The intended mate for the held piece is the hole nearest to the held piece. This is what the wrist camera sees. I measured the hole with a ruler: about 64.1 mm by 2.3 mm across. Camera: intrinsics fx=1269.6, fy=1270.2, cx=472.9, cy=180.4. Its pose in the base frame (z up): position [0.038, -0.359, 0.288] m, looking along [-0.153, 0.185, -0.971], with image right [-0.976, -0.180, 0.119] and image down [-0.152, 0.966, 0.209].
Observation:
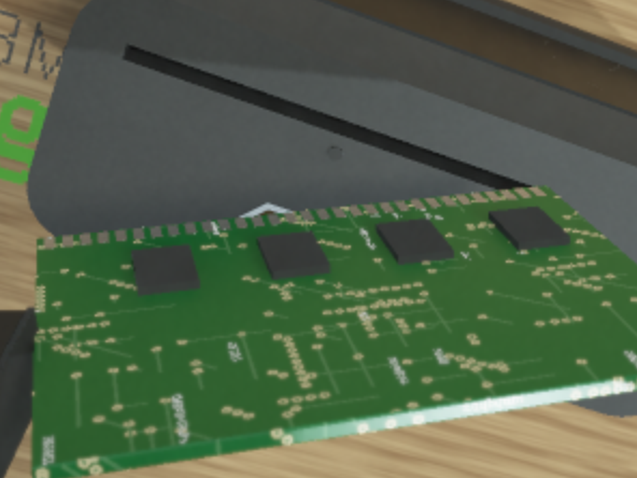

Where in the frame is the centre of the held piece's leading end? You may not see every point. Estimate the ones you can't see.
(306, 215)
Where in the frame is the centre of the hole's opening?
(344, 128)
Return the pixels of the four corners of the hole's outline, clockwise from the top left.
(129, 44), (552, 193), (546, 206), (124, 60)
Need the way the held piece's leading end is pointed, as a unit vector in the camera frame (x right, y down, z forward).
[-0.30, -0.30, 0.90]
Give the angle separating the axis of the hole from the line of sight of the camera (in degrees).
18
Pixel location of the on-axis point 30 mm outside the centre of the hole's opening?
(338, 204)
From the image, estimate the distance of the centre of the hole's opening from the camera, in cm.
18.1 cm
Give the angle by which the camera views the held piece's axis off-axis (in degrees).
22
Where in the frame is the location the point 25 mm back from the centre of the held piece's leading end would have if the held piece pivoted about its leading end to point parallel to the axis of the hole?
(293, 302)
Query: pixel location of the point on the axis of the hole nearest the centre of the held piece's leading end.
(339, 189)
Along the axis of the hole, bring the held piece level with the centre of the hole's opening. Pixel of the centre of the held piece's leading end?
(316, 151)
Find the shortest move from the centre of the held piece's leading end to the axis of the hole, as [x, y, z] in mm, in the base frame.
[-3.5, -4.0, 0.7]
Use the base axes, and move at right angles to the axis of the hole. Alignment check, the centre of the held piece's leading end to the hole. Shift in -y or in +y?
-y
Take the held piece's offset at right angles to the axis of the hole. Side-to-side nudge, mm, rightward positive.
4 mm
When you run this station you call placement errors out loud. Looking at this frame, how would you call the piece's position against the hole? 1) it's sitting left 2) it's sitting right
1
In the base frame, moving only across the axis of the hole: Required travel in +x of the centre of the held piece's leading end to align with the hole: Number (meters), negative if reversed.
-0.003
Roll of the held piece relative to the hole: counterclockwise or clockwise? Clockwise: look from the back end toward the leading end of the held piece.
counterclockwise
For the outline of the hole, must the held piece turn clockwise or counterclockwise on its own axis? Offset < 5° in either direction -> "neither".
clockwise
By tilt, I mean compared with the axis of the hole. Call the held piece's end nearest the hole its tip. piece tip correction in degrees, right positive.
13
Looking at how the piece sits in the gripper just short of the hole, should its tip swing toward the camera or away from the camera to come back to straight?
Its tip should swing 3° toward the camera.
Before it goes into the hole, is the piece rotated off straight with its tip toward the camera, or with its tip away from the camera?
It's rotated with its tip away from the camera.
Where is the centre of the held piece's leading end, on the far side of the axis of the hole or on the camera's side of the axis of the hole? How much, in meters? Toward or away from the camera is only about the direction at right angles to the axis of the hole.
0.004 m to the far side
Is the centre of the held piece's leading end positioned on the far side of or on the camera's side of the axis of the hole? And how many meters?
0.004 m to the far side
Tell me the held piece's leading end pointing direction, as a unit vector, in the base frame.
[0.20, -0.07, -0.98]
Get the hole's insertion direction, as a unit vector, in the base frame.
[-0.03, -0.14, -0.99]
